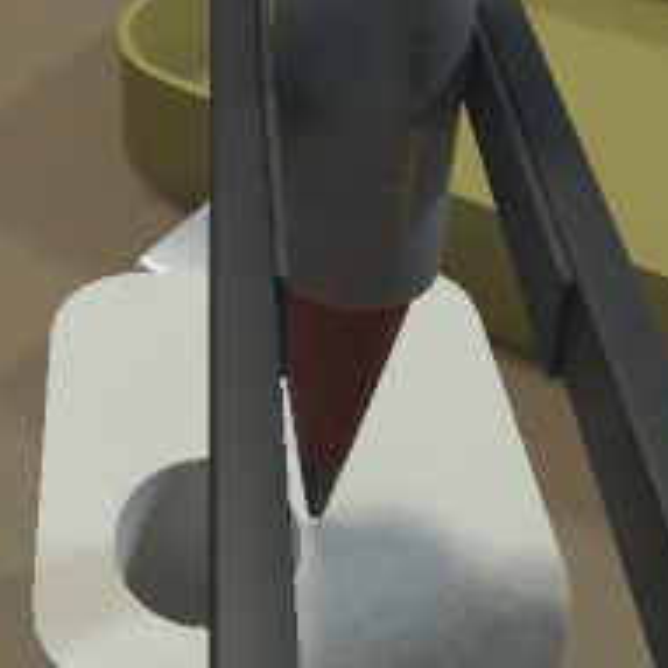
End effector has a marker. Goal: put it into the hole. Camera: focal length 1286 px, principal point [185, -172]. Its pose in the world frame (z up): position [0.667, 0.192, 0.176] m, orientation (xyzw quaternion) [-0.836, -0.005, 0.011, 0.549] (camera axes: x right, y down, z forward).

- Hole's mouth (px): [207, 538]
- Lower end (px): [315, 511]
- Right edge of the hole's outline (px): [301, 542]
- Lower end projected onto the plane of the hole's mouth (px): [315, 521]
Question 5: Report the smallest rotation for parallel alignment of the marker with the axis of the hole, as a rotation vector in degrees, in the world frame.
[6, -4, 0]
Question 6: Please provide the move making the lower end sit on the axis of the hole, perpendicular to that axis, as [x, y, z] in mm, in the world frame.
[-11.7, -2.0, 0.0]
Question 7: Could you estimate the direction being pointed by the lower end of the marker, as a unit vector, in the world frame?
[-0.07, -0.11, -0.99]
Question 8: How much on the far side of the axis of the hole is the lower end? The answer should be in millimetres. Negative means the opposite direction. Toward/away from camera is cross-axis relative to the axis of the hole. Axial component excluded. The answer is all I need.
2.6
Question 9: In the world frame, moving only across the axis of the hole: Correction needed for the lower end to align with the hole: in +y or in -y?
-y
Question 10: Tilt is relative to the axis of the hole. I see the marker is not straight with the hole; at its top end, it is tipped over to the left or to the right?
It is tipped to the right.
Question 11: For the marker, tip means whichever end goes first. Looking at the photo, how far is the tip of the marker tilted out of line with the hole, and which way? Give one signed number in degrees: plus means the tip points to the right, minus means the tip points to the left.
-4°
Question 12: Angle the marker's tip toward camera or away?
away
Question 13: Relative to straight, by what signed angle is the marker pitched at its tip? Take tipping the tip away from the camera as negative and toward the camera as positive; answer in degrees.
+6°
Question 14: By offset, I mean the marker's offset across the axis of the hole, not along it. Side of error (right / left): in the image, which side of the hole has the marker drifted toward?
Right
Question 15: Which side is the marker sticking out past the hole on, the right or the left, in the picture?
right
